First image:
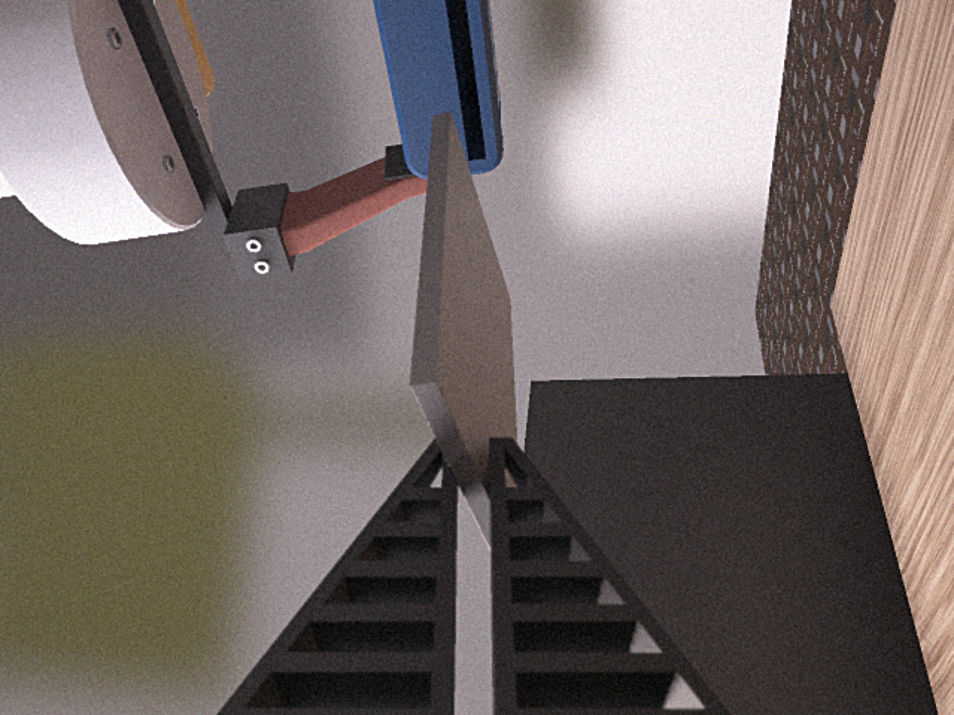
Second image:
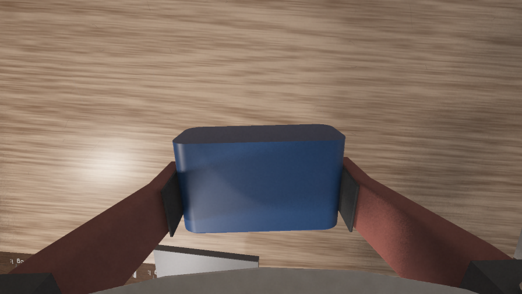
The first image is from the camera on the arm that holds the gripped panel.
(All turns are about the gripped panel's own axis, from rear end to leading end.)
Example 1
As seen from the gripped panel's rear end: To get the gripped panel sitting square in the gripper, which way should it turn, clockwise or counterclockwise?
Clockwise

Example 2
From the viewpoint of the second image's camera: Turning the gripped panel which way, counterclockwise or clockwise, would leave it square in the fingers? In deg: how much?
Counterclockwise, 16°
